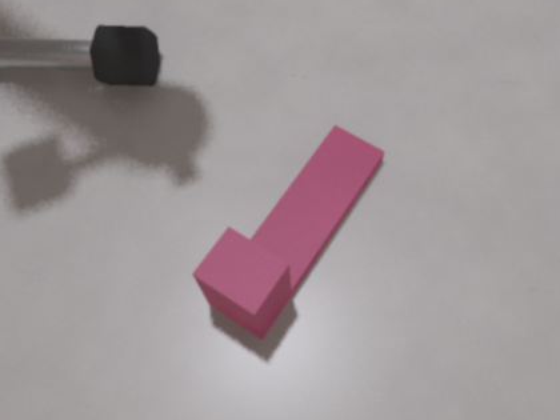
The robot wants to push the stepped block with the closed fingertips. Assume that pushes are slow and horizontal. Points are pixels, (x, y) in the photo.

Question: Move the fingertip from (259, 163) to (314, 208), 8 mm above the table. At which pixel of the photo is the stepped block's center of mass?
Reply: (278, 248)

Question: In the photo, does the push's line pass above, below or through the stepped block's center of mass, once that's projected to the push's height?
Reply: Above it

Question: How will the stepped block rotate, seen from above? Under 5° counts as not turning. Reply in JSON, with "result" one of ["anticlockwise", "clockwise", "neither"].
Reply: {"result": "clockwise"}
